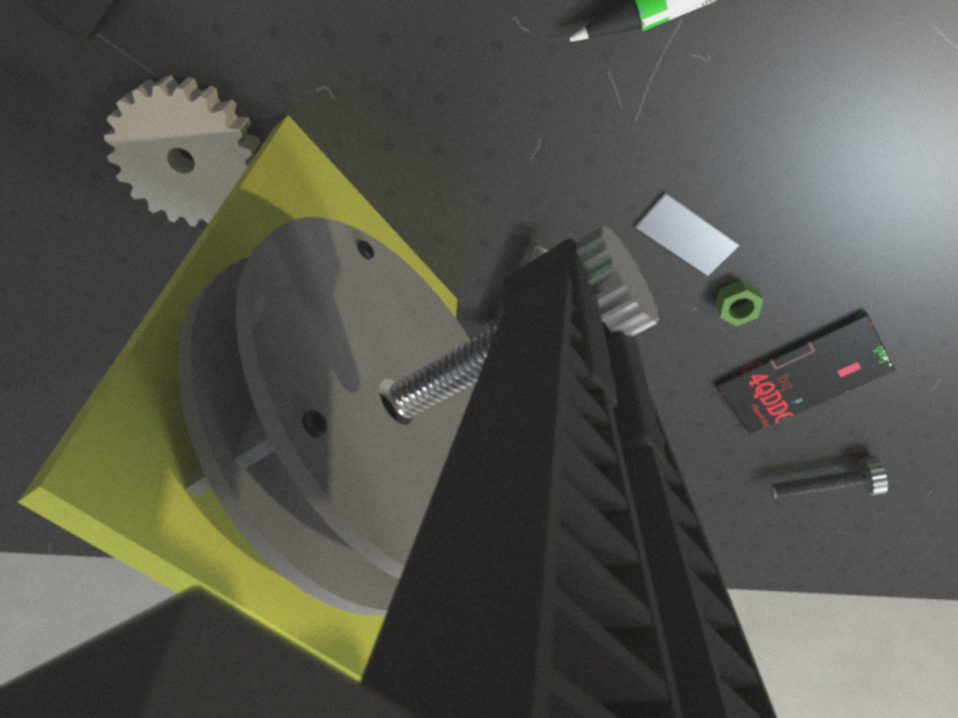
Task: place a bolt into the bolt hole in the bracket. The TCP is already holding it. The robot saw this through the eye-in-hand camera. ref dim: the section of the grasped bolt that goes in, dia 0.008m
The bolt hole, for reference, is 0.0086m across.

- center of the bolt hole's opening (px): (396,401)
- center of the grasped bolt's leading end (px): (401,401)
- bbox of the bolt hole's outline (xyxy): [384, 385, 409, 418]
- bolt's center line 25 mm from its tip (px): (501,345)
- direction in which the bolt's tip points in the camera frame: [-0.80, 0.44, 0.41]
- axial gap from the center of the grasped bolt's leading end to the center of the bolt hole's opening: 10.9 mm
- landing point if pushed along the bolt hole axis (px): (362,423)
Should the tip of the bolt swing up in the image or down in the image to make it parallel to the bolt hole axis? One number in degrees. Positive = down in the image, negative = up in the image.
+1
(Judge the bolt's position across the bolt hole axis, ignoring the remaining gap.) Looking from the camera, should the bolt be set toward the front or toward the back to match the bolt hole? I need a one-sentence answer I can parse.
It should be set toward the back.
